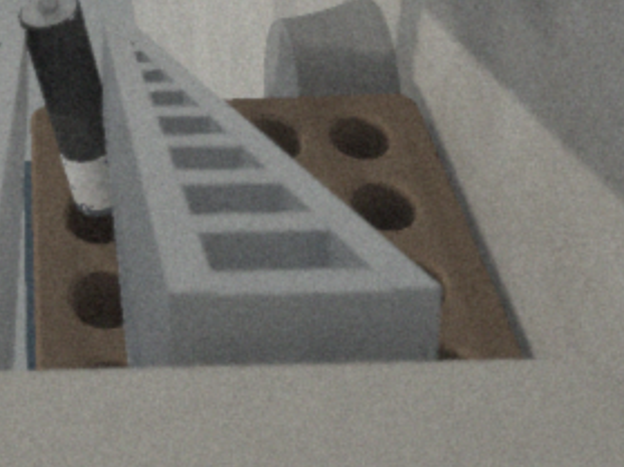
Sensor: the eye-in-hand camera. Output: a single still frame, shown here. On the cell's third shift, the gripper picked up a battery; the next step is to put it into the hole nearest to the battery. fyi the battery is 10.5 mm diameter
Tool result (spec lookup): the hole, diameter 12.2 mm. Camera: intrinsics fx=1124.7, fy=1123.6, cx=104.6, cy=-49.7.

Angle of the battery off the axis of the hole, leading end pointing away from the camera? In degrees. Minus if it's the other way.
-3
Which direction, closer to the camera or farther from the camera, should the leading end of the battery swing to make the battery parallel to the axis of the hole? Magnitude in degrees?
Farther, 3°
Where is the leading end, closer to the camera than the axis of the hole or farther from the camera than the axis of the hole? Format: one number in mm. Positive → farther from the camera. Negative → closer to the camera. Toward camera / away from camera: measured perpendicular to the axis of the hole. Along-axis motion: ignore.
1.9
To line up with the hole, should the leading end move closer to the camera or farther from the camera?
Closer
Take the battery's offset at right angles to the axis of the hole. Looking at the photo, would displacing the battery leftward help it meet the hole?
Yes
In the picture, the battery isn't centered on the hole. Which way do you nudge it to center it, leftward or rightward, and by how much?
Leftward, 0.6 mm
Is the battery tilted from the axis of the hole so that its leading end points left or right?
Right
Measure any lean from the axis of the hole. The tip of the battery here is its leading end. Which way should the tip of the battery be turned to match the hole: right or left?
Left
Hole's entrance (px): [99, 215]
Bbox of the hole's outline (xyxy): [66, 190, 131, 241]
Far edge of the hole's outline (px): [99, 190]
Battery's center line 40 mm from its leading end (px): [54, 27]
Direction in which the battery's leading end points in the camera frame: [0.20, 0.82, 0.53]
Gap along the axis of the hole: 3.1 mm
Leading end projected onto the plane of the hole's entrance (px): [102, 207]
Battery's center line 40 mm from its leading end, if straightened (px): [107, 31]
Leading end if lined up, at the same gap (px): [99, 204]
